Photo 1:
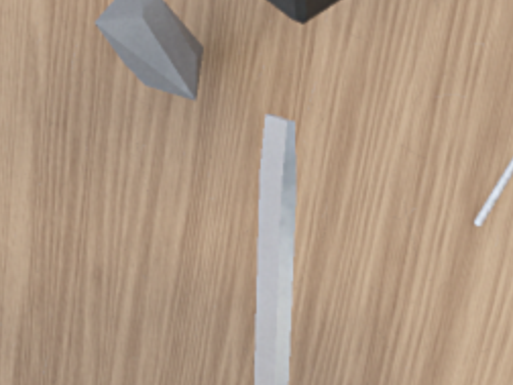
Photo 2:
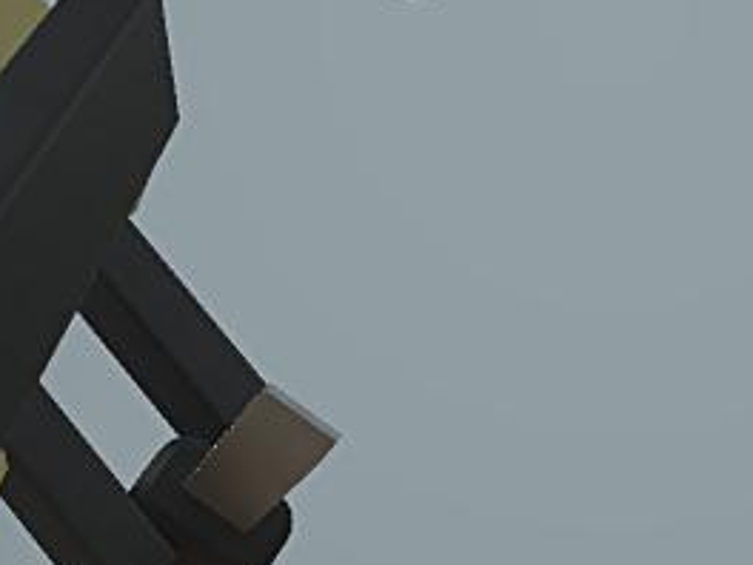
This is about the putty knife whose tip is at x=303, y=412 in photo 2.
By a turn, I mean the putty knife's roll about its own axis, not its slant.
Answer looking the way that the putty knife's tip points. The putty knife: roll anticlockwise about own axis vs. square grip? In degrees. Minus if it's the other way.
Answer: -15

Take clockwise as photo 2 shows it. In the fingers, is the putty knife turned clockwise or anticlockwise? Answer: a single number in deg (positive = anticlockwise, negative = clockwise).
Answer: 15

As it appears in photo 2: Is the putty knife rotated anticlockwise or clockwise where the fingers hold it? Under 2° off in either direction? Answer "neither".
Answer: anticlockwise
